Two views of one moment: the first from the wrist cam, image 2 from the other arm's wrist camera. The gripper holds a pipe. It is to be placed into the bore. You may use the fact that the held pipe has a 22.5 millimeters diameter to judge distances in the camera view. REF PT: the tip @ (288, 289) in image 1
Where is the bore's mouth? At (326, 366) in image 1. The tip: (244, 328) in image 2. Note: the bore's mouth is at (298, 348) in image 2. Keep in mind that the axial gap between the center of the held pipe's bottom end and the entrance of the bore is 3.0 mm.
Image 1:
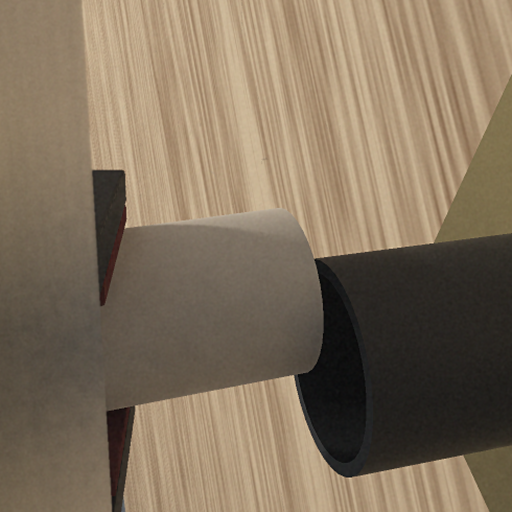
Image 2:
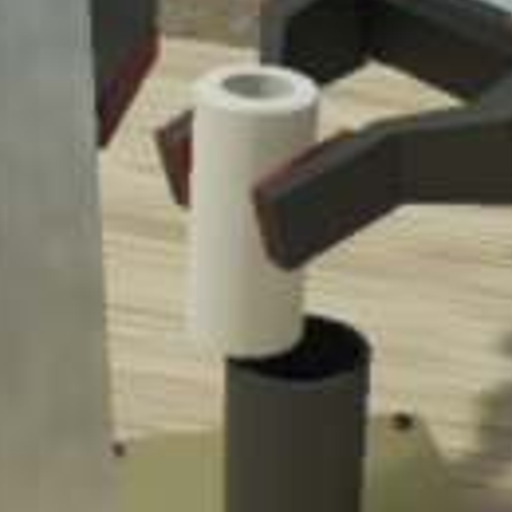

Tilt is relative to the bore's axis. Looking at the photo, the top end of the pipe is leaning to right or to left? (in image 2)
right

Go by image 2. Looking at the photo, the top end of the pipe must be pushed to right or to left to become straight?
left

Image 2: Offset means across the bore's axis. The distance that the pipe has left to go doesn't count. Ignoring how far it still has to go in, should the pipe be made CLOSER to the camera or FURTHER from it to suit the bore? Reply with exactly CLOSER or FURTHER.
CLOSER

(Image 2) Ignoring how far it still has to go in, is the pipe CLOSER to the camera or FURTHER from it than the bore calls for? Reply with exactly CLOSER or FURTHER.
FURTHER

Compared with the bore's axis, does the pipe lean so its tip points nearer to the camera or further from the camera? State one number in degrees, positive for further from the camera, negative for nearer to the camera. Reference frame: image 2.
-1

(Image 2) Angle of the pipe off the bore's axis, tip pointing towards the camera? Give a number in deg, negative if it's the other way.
1

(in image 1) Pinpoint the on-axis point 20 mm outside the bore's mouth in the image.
(179, 390)

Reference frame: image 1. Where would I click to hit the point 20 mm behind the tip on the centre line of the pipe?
(145, 313)

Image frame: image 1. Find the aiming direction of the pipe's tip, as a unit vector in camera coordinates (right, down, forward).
[0.95, -0.12, 0.29]

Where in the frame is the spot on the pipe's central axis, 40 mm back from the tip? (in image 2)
(255, 136)

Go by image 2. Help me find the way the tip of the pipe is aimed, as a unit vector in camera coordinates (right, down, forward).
[-0.08, 0.86, 0.50]

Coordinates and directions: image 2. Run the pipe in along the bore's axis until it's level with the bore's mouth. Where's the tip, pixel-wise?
(243, 341)

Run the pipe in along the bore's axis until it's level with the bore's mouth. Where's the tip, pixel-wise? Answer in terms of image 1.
(309, 287)
